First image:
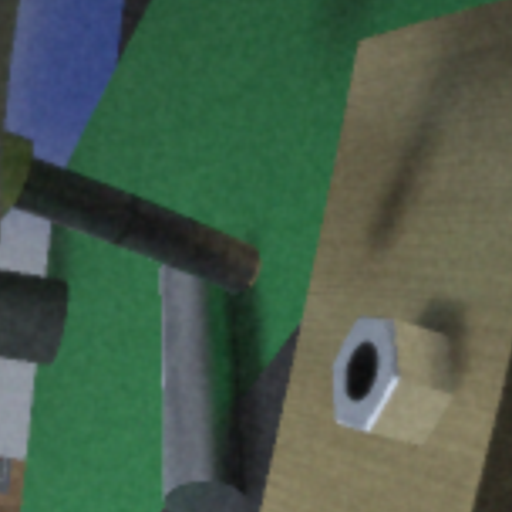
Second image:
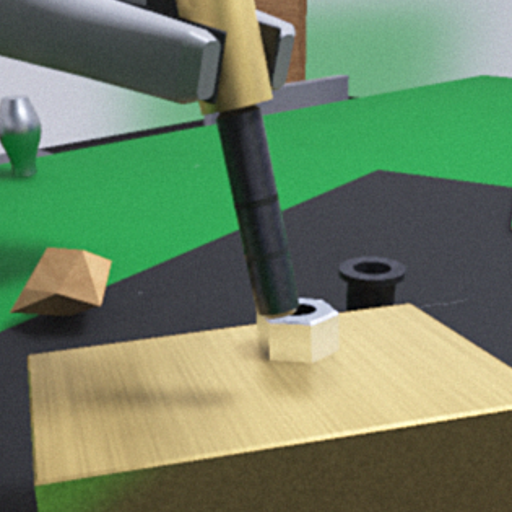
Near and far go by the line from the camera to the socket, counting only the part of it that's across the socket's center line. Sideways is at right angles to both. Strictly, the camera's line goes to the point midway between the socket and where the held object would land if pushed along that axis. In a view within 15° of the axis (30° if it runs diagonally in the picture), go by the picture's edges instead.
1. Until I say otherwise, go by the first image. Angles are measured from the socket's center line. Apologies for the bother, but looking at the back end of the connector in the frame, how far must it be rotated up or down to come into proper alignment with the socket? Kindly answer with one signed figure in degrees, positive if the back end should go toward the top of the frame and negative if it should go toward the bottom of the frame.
-9.0°
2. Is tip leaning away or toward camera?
away
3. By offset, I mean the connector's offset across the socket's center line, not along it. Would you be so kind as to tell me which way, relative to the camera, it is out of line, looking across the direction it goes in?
Away from the camera
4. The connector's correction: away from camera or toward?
Toward the camera.
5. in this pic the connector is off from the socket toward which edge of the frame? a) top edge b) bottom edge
a
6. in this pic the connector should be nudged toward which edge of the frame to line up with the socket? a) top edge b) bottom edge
b
